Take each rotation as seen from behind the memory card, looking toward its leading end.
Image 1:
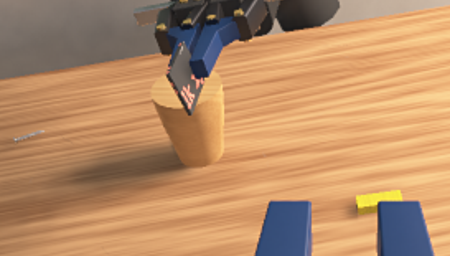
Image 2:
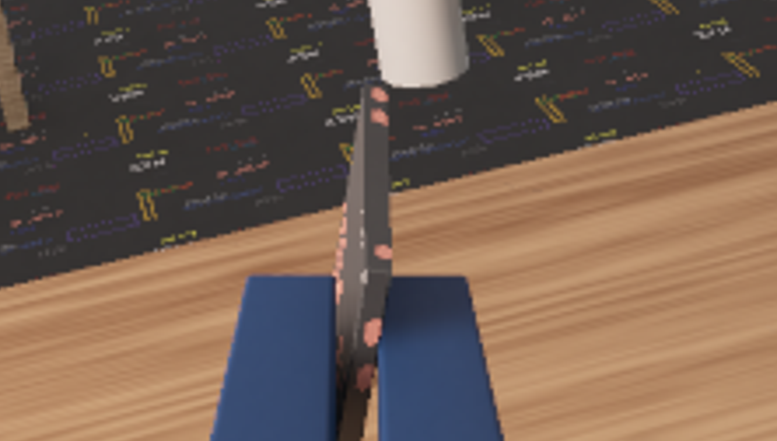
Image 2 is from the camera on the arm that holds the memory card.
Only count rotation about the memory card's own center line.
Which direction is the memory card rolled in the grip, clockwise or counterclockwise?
clockwise
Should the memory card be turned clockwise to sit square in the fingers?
no
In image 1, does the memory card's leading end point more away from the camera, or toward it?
toward
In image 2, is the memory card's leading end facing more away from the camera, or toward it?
away
